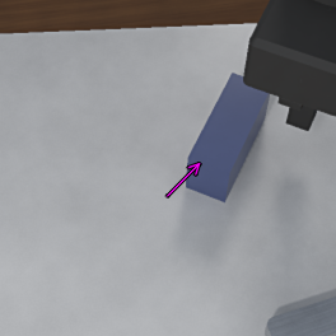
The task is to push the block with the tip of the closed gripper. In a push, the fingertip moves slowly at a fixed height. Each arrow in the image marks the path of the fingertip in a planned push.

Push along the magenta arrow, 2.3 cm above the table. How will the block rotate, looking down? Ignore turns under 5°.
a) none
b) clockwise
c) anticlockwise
a
